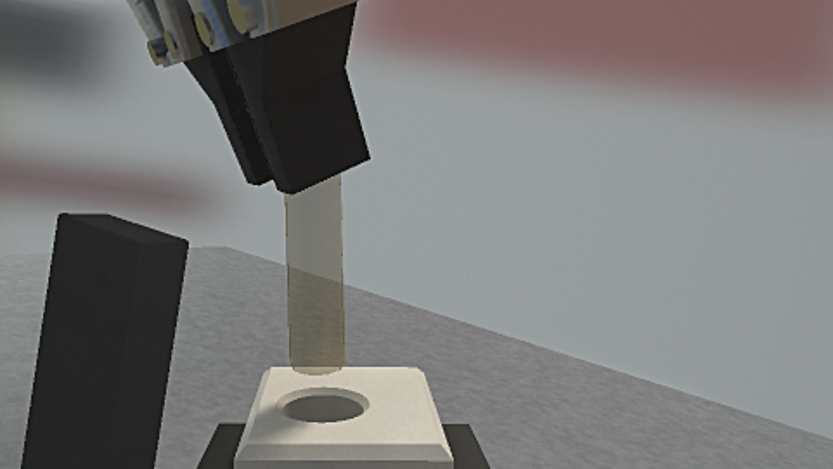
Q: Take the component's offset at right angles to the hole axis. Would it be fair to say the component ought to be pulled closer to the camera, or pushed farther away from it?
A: pulled
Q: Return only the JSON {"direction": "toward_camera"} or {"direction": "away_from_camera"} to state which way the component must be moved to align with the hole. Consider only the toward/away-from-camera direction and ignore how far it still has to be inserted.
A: {"direction": "toward_camera"}
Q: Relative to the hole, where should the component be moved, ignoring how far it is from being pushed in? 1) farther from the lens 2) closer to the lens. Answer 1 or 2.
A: 2
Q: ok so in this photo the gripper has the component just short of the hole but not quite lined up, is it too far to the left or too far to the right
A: too far to the left
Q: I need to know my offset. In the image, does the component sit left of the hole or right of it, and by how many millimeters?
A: Left of it, 0.8 mm
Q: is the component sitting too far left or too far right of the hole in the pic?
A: too far left
